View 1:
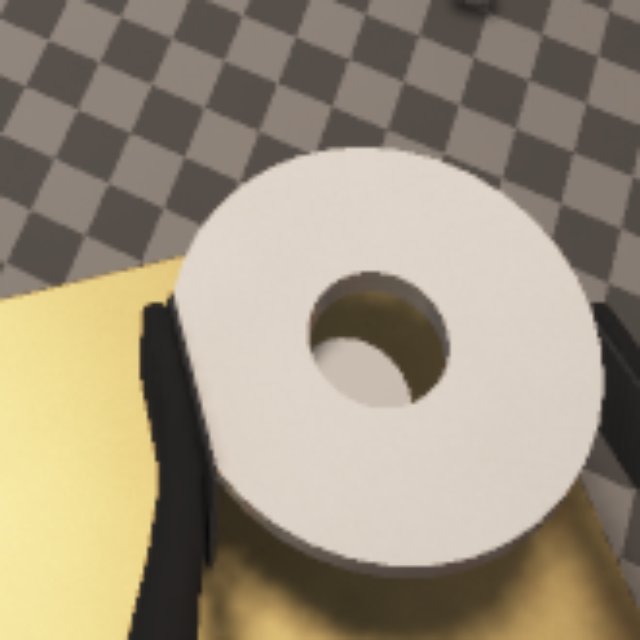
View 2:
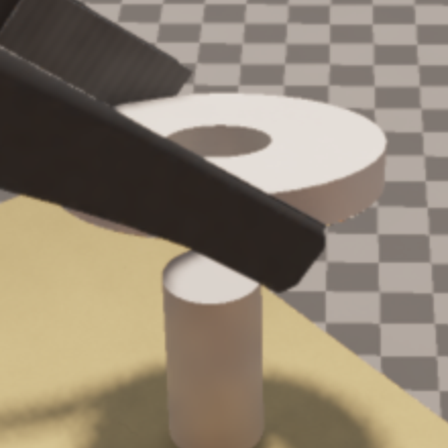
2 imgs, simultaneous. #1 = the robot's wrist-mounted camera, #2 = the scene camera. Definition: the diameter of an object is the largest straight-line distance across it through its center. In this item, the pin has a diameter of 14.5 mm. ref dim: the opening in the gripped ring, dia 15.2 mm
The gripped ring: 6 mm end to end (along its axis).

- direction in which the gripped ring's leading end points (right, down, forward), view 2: [0.01, 0.89, 0.46]
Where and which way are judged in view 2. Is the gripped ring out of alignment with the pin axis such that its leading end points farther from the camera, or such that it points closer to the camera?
closer
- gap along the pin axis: 14.5 mm
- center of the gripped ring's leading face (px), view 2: [218, 184]
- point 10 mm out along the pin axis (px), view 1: [371, 379]
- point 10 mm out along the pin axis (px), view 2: [209, 215]
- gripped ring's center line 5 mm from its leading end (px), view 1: [377, 341]
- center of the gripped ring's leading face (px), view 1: [376, 356]
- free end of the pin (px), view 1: [352, 398]
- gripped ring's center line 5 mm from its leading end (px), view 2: [217, 149]
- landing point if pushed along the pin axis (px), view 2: [220, 270]
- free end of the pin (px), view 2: [211, 274]
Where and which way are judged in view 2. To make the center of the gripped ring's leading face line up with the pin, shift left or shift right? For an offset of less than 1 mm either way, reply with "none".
left
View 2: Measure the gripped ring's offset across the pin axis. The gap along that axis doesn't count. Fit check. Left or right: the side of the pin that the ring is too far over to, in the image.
Right
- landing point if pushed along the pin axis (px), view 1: [347, 385]
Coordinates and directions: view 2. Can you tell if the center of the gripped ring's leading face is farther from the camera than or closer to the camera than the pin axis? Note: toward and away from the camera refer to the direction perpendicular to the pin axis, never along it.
farther
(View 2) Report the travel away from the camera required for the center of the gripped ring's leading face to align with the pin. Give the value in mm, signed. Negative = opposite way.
-0.9
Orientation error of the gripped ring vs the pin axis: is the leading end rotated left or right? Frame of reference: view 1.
right
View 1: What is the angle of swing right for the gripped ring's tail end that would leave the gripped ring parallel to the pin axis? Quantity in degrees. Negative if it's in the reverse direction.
11
